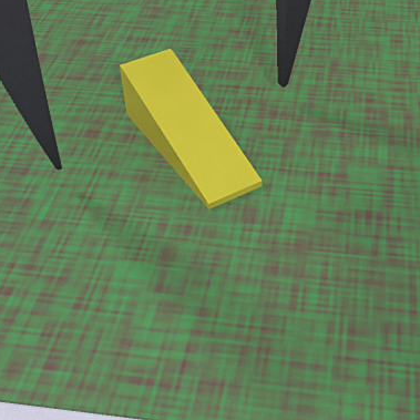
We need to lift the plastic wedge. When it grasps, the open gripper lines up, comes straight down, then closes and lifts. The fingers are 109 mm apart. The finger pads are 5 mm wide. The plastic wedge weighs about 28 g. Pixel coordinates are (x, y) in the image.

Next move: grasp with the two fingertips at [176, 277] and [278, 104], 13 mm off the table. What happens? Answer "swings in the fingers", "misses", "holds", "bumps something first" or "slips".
misses
